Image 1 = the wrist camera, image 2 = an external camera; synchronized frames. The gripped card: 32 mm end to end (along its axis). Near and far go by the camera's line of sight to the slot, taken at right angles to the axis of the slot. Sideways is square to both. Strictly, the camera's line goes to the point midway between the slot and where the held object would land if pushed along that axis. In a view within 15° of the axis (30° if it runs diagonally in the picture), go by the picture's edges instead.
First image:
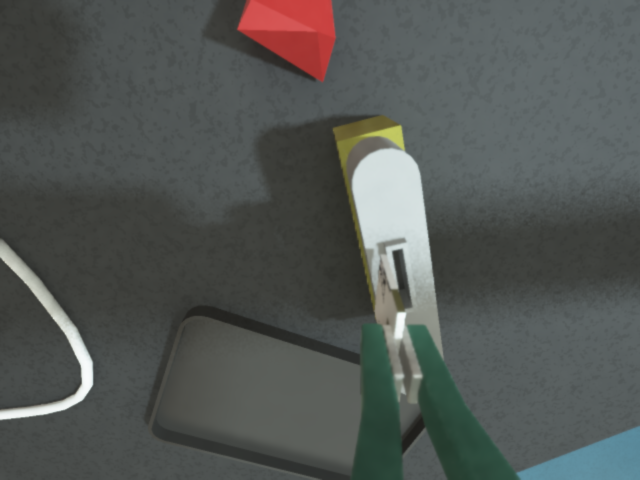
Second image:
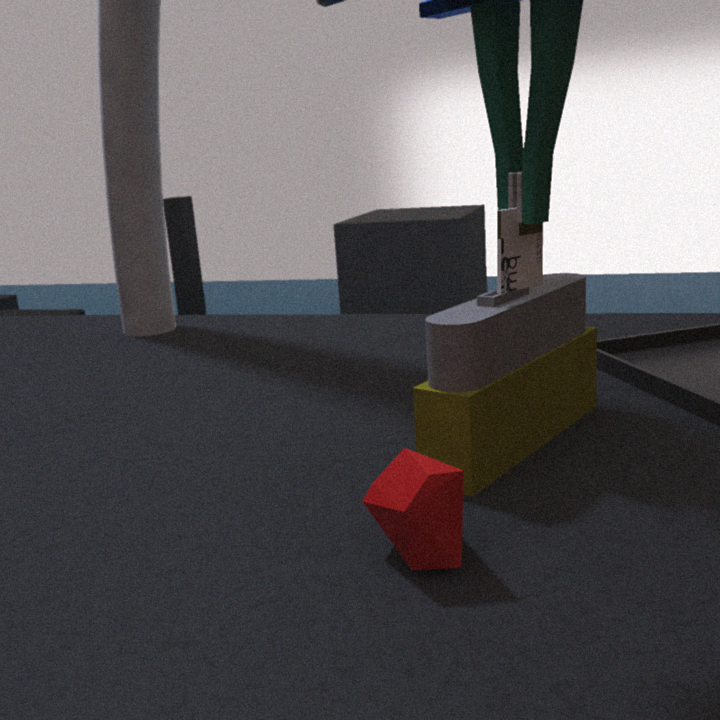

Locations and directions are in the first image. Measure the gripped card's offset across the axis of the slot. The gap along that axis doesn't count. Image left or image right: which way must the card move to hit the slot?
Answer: Image right
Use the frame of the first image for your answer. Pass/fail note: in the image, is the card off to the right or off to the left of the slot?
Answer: Off to the left
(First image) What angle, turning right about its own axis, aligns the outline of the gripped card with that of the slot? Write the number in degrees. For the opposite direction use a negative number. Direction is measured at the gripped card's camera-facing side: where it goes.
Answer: -14.8
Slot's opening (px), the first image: (402, 280)
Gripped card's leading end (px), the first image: (380, 283)
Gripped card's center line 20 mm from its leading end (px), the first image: (389, 319)
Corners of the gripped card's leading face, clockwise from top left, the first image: (380, 254), (386, 254), (380, 311), (374, 311)
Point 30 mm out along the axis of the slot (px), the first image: (426, 336)
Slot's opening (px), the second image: (503, 290)
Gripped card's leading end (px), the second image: (520, 288)
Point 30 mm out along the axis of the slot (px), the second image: (502, 215)
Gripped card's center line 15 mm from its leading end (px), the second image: (520, 251)
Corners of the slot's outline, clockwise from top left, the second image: (483, 295), (514, 284), (523, 284), (491, 296)
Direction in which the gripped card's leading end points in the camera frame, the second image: [0.05, 0.96, 0.28]
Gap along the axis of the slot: 1.2 mm
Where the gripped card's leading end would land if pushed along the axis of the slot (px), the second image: (520, 291)
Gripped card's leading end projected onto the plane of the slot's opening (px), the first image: (379, 282)
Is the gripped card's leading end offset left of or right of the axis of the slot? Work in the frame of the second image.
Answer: Right
